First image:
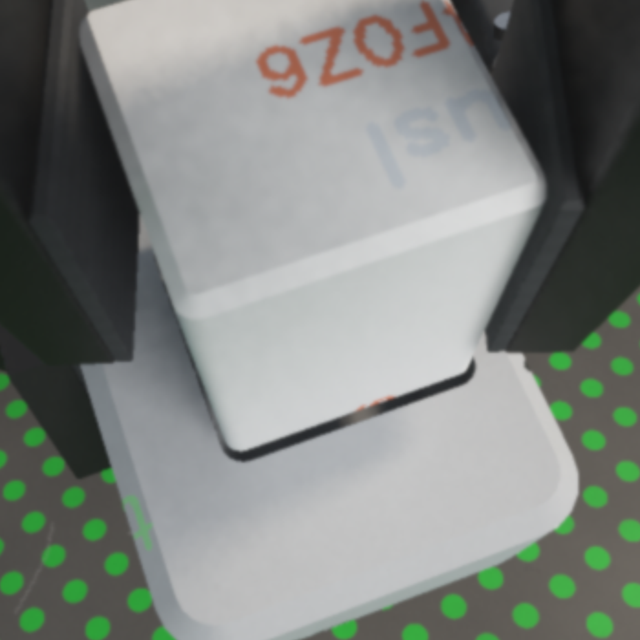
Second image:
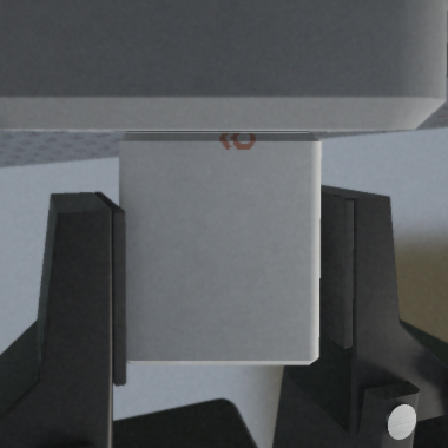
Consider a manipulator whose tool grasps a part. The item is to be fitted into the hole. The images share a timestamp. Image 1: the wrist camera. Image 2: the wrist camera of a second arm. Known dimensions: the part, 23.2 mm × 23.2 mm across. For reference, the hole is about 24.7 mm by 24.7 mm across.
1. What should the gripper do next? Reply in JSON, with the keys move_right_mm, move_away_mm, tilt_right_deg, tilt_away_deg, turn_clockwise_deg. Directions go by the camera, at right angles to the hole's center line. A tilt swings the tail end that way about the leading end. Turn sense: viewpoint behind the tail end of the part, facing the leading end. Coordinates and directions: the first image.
{"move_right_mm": 0.2, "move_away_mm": 0.0, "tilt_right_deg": 0, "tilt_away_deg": 0, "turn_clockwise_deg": 0}

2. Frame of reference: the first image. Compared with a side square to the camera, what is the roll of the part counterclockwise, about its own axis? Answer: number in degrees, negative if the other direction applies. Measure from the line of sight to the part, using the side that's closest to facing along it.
19

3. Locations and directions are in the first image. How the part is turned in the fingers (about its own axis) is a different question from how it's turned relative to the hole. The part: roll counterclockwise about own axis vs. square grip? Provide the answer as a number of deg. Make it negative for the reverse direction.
19
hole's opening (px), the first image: (310, 307)
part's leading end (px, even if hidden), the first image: (308, 306)
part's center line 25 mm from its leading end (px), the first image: (303, 116)
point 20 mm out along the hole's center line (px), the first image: (307, 170)
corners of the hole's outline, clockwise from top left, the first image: (147, 240), (383, 164), (483, 378), (228, 469)
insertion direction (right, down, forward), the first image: [0.01, 0.29, 0.96]
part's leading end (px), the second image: (216, 132)
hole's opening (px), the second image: (217, 131)
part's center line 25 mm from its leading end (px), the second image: (216, 314)
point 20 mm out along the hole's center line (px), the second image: (217, 277)
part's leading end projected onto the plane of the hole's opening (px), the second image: (216, 131)
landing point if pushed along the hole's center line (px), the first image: (308, 307)

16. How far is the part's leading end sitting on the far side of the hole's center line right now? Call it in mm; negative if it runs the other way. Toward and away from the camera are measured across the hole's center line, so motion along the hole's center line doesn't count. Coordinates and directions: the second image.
-0.1

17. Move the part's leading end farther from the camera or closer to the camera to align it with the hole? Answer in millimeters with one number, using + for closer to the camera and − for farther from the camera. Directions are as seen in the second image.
-0.1
